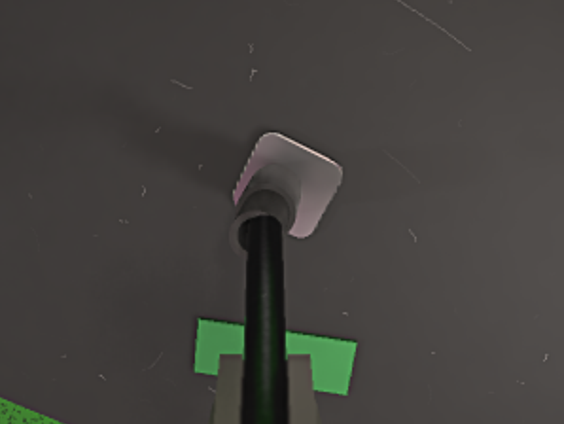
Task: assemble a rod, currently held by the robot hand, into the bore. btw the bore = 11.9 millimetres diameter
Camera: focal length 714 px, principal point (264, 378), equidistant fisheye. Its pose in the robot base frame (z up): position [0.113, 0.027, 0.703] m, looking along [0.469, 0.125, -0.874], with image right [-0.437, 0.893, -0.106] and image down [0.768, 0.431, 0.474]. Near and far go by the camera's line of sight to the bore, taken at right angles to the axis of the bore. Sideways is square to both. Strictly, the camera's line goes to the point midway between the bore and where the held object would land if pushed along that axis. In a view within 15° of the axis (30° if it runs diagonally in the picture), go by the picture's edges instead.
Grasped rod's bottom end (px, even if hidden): (264, 227)
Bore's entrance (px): (255, 237)
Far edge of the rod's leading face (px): (259, 238)
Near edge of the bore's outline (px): (262, 219)
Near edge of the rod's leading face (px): (270, 216)
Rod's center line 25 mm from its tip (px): (264, 281)
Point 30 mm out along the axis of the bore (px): (242, 270)
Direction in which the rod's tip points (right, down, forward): [0.00, -0.72, 0.70]
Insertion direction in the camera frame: [0.11, -0.47, 0.87]
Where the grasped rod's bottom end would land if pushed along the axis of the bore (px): (269, 216)
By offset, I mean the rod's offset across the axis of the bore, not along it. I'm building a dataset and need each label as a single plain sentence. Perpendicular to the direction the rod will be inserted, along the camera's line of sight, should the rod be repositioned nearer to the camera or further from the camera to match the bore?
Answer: It should be repositioned further from the camera.
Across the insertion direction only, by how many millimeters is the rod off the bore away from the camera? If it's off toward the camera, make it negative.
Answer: -8 mm
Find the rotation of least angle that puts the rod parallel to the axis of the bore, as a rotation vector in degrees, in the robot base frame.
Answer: [13, -13, 0]
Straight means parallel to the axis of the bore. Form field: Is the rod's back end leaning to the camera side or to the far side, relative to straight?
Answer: The back end leans 14.2° to the far side.
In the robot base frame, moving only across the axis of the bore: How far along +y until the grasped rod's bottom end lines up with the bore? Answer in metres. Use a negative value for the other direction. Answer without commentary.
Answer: -0.001
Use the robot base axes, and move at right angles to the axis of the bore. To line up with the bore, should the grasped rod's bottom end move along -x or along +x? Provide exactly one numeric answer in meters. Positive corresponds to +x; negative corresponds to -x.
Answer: 0.008
